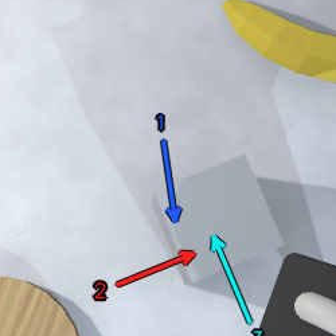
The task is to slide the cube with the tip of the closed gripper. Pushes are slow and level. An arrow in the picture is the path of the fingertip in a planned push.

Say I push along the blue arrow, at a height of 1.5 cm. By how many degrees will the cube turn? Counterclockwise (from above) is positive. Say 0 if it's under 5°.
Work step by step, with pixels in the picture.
The push goes from [163, 141] to [175, 220].
In the picture, it goes mostly down.
The center of mass is at [213, 223]. Projected to the push's height, it's at [210, 226].
The push's line passes left of the center of mass.
Pushing down, left of the center of mass, turns it counterclockwise.
Answer: 39
